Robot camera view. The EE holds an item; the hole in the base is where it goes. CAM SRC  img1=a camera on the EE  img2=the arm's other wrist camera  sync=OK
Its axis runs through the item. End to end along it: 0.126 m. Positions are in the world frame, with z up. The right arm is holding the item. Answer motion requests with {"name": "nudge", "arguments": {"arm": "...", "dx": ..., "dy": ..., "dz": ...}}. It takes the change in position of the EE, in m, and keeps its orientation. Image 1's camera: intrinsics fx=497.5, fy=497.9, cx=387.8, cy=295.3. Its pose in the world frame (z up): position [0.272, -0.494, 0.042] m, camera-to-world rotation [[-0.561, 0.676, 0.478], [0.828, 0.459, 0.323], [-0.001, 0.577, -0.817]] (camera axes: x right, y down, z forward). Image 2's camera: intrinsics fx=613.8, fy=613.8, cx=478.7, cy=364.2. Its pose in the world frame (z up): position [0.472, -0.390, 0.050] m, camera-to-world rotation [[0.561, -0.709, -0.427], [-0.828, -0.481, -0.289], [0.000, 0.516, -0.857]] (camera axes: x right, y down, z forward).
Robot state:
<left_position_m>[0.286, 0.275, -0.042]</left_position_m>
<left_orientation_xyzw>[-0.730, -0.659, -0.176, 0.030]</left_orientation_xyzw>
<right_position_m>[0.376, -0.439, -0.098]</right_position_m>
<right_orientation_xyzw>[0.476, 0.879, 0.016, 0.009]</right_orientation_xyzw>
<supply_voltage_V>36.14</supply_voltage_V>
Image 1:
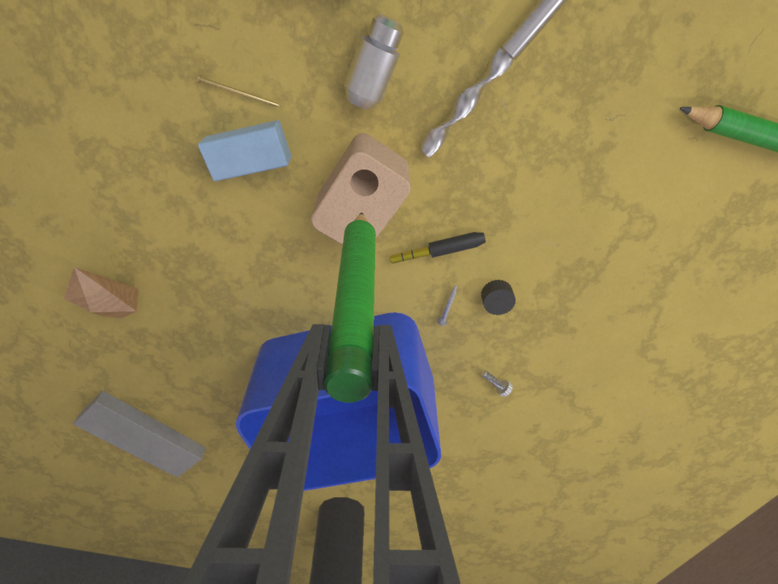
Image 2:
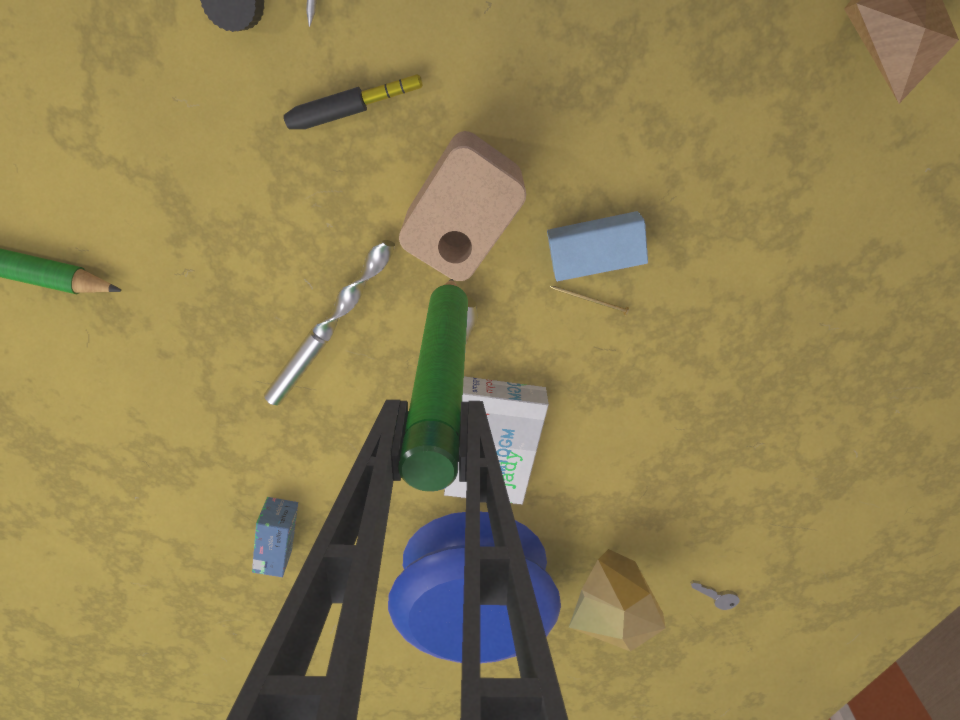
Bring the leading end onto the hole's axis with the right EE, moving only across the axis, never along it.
{"name": "nudge", "arguments": {"arm": "right", "dx": 0.000, "dy": 0.000, "dz": 0.000}}
